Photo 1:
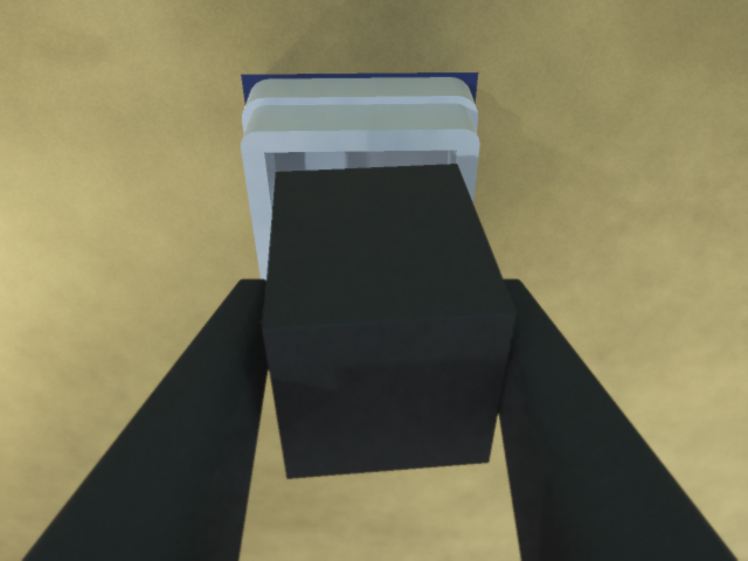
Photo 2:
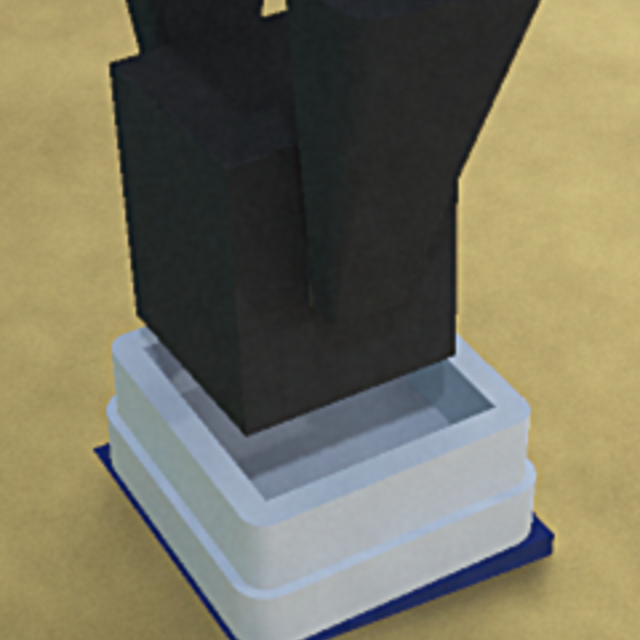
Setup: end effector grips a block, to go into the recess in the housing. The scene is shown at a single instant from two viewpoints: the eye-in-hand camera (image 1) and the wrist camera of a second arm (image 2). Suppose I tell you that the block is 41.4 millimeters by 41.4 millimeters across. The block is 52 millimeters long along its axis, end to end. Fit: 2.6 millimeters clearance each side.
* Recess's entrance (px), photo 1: x=362, y=231
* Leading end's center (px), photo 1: x=368, y=241
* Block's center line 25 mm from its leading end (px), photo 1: x=377, y=307
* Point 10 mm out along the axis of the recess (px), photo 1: x=362, y=253
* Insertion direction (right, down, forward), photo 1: [-0.03, -0.61, 0.79]
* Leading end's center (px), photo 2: x=292, y=336
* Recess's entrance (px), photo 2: x=314, y=376
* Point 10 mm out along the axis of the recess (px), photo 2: x=314, y=333
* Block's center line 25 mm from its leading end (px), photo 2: x=285, y=216
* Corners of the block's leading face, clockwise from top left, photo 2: x=136, y=316, x=332, y=247, x=456, y=356, x=246, y=438
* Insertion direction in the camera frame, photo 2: [0.05, 0.79, 0.61]
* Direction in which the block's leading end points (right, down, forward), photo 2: [0.07, 0.82, 0.56]
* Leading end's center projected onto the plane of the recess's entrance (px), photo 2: x=292, y=379
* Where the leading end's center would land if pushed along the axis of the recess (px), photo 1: x=368, y=219
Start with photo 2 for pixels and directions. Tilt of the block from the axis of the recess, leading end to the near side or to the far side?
Near side
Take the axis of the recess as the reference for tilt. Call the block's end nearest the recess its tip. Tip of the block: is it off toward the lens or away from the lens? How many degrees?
Toward the lens, 3°
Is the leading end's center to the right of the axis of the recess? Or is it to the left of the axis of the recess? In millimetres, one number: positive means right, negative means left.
-4.0
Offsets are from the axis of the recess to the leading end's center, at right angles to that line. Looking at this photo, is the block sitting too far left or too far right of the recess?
It's sitting too far left.
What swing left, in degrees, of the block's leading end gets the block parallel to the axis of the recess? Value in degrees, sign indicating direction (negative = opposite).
2
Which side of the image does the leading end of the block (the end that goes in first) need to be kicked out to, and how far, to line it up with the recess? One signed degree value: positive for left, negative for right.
2°
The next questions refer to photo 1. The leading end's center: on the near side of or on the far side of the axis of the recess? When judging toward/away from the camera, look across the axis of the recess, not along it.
Near side
